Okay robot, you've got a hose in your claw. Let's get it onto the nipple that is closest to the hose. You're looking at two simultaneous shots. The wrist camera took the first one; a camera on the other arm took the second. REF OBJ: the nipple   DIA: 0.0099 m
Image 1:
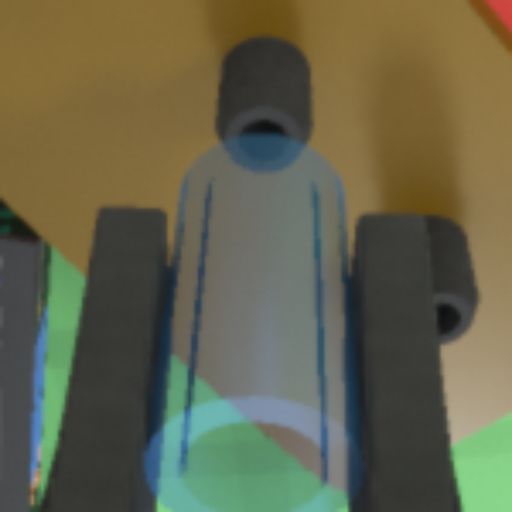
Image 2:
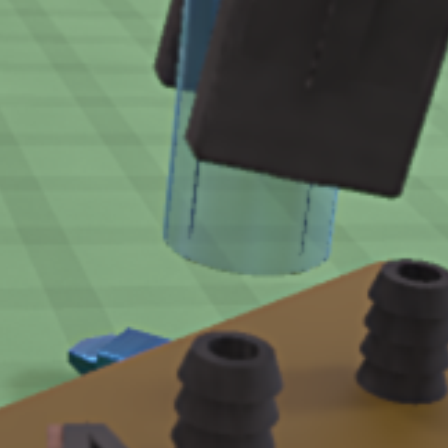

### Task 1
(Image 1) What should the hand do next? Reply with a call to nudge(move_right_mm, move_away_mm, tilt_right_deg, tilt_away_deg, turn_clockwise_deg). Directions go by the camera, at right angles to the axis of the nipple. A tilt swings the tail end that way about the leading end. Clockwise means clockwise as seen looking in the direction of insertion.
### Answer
nudge(0.0, 0.0, 0, 0, 0)
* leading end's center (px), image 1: (262, 201)
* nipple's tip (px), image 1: (263, 140)
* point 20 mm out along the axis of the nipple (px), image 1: (260, 266)
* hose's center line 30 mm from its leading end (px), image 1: (254, 441)
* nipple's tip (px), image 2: (233, 348)
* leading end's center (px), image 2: (245, 244)
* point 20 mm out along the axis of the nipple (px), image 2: (257, 143)
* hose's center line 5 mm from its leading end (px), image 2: (251, 192)
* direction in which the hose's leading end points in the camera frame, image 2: [-0.08, 0.94, 0.32]
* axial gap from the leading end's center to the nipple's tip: 10.4 mm
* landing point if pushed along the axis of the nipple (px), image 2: (233, 348)
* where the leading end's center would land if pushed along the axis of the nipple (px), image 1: (263, 140)
